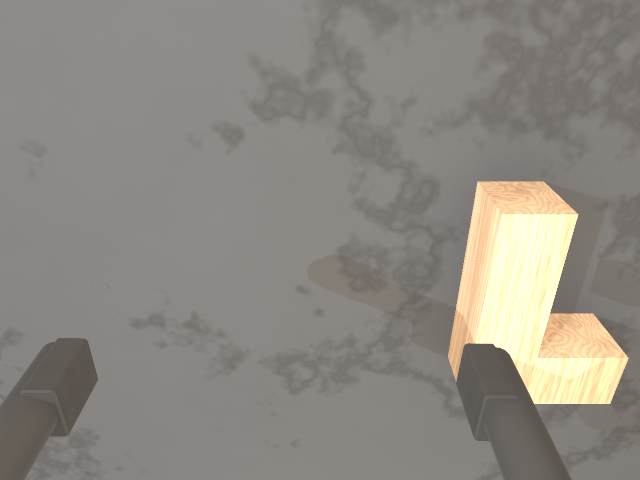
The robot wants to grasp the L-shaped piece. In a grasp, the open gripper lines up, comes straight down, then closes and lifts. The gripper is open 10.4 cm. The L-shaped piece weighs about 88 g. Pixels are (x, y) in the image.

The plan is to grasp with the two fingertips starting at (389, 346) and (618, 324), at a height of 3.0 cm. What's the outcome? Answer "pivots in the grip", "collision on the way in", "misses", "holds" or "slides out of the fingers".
holds
